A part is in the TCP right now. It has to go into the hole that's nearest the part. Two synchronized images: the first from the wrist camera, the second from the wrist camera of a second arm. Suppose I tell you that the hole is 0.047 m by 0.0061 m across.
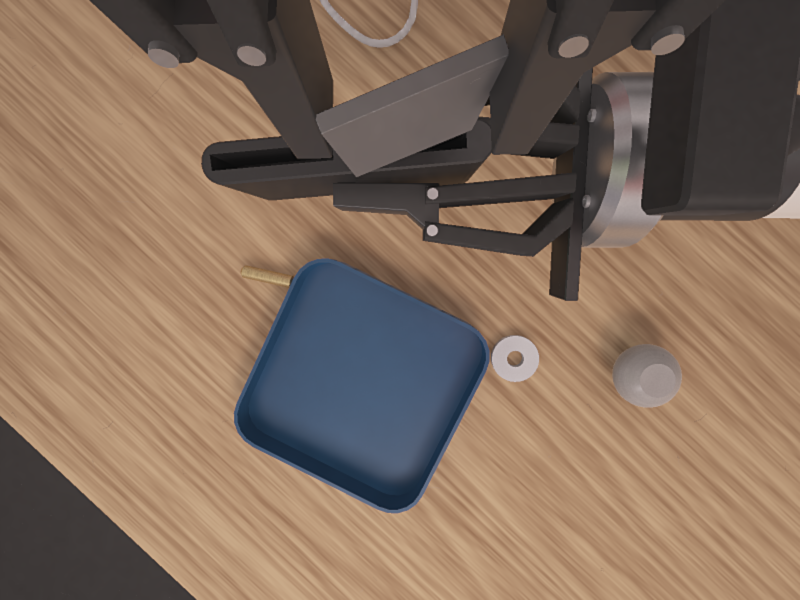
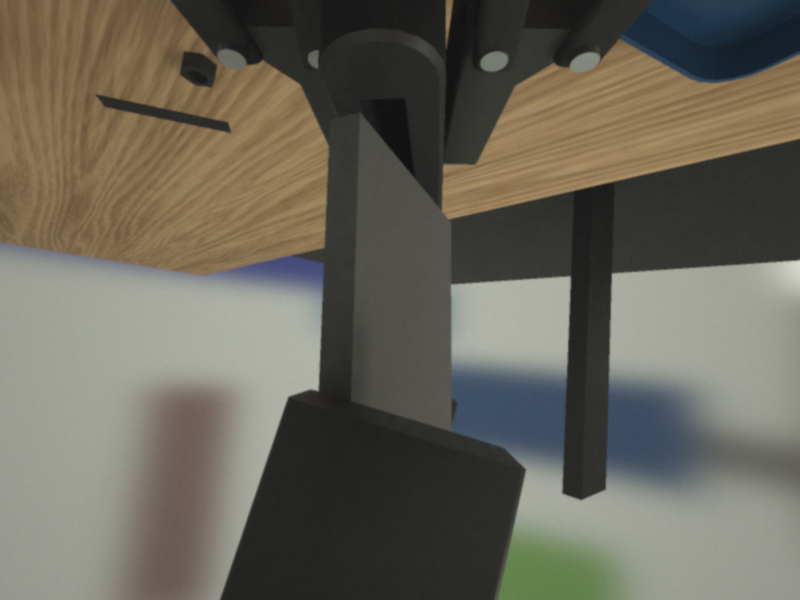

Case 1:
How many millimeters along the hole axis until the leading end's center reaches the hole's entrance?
2.6 mm
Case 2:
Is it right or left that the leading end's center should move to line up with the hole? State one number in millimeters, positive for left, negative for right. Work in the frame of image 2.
1.5
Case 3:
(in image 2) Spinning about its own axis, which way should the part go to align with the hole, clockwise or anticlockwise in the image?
It should go clockwise.
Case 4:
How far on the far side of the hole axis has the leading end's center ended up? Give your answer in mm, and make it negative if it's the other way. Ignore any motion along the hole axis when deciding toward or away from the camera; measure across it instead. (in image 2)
-2.9
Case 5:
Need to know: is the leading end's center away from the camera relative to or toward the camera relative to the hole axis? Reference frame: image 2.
Toward
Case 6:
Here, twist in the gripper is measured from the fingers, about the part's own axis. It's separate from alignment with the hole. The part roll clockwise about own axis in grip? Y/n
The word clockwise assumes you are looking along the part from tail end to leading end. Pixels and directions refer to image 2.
No
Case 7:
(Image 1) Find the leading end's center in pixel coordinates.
(411, 148)
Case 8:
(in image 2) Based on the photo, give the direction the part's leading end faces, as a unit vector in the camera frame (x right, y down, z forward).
[0.01, -0.99, 0.14]
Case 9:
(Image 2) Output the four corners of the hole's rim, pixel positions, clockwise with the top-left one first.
(359, 99), (405, 97), (420, 218), (395, 218)
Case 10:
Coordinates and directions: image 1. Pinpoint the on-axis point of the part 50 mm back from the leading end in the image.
(410, 98)
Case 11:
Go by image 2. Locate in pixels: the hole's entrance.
(398, 176)
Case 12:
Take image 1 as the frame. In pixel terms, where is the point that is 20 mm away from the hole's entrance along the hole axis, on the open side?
(402, 130)
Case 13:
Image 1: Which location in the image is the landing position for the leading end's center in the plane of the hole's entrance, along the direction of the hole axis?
(411, 149)
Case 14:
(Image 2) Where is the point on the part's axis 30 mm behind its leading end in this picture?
(404, 349)
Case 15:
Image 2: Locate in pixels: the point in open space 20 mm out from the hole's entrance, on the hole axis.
(397, 280)
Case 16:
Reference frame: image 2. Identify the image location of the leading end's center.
(406, 183)
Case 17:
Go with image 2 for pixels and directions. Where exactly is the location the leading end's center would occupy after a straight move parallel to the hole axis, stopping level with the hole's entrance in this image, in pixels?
(407, 170)
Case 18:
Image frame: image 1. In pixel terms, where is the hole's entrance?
(403, 145)
